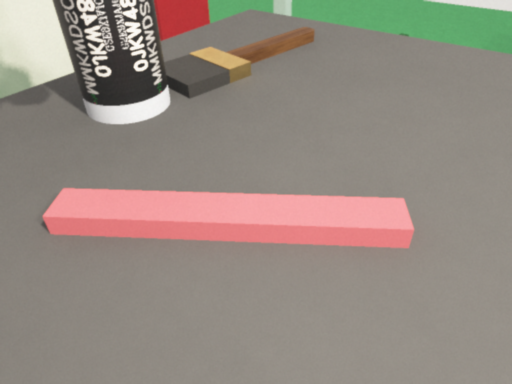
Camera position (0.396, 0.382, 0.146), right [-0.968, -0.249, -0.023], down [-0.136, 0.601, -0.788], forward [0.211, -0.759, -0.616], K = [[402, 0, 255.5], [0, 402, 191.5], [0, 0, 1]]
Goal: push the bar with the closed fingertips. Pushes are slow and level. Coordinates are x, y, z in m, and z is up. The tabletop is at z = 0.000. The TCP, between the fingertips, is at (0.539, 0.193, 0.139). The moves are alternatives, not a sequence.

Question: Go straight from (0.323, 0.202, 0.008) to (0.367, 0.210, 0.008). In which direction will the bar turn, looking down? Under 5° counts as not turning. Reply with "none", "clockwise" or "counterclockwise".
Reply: none

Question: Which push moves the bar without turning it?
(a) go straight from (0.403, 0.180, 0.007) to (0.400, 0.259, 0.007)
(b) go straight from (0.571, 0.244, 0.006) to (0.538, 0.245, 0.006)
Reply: (b)

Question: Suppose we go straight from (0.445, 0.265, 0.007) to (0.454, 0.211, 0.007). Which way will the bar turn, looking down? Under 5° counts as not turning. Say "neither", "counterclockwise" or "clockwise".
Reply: counterclockwise

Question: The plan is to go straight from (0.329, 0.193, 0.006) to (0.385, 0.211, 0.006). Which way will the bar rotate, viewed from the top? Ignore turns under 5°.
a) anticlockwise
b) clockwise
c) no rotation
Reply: c

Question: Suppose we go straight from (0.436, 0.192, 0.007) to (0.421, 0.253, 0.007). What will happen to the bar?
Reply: It slides, and turns clockwise by about 30° (seen from above).
